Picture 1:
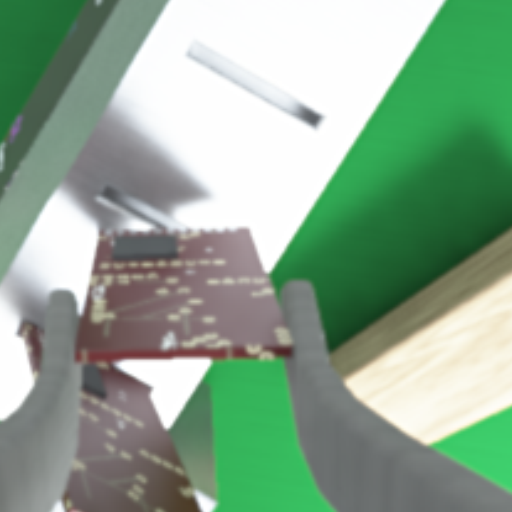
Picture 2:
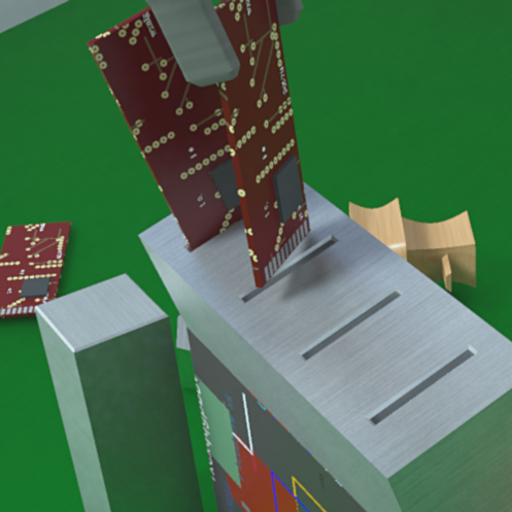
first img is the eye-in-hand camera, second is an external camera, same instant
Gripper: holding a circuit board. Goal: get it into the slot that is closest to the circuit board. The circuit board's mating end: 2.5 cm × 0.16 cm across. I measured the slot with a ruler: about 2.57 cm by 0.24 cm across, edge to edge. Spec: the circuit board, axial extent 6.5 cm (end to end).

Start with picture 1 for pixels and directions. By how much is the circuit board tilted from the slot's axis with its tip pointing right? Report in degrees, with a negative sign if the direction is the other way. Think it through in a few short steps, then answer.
Tip at (173, 232)
50 mm back along its center line: (179, 318)
If it were straight, that would be at (257, 356)
The difference has a component of 76.5 px left
At about 7.77 px/mm, that's 76.5 / 7.77 = 9.8 mm
Its tail end leans asin(9.8 / 50) = 11° that way, so its tip points right
Answer: 11
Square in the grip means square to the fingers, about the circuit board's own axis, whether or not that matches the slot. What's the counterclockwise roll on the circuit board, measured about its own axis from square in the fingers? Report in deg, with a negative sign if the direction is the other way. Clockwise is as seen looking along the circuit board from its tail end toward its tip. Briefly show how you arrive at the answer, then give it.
Across its tip, its midline runs from (97, 234) to (250, 229)
Square in the fingers, that would run from (97, 234) to (250, 229)
So it's rolled about 0°
Answer: 0
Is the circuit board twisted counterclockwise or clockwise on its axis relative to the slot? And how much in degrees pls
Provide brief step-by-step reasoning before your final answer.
Across its tip, its midline runs from (97, 234) to (250, 229)
Matched to the slot, that would run from (108, 193) to (238, 270)
So it's rolled about 34° counterclockwise
Answer: Counterclockwise, 34 degrees
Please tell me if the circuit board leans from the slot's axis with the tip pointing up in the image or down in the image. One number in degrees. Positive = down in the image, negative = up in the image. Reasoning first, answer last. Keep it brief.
Tip at (173, 232)
50 mm back along its center line: (179, 318)
If it were straight, that would be at (257, 356)
The difference has a component of 36.8 px up in the image
At about 7.34 px/mm, that's 36.8 / 7.34 = 5.0 mm
Its tail end leans asin(5.0 / 50) = 6° that way, so its tip points down in the image
Answer: 6
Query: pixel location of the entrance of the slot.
(169, 226)
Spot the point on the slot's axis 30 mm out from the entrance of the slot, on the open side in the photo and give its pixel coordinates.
(212, 291)
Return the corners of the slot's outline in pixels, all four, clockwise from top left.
(107, 185), (236, 255), (229, 266), (100, 197)
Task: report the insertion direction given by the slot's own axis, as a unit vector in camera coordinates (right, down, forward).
[-0.09, -0.24, 0.97]
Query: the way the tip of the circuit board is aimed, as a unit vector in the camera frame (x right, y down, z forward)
[0.11, -0.14, 0.98]
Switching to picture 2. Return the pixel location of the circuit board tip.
(284, 258)
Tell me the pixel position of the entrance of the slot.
(288, 268)
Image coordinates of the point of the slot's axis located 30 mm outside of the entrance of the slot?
(243, 167)
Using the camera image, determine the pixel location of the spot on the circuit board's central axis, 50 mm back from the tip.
(250, 57)
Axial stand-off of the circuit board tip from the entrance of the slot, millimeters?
3.2 mm
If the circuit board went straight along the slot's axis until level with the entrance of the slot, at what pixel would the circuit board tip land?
(288, 268)
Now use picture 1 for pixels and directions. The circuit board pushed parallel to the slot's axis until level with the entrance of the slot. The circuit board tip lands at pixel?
(169, 226)
